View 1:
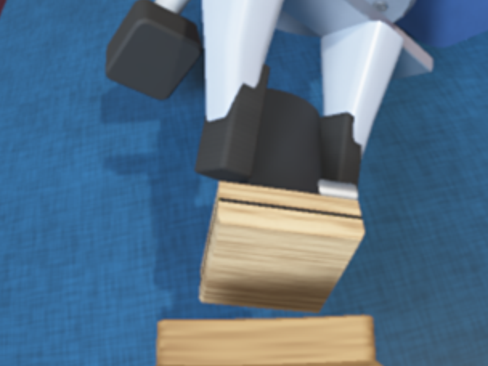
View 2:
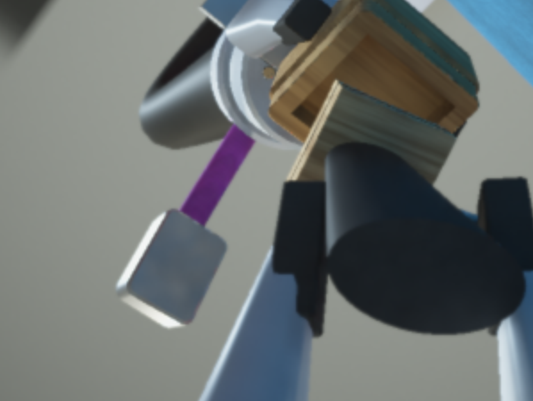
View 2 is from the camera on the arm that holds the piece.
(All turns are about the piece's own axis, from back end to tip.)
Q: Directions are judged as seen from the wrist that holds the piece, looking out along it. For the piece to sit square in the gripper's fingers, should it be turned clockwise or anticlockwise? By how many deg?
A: anticlockwise, 28.0 degrees
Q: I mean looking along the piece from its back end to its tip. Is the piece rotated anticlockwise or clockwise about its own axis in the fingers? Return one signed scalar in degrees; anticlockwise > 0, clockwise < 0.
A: -28.0
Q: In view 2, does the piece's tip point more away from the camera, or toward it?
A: away
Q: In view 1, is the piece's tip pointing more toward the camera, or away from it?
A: toward
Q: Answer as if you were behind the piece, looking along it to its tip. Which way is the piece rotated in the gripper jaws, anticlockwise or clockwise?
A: clockwise
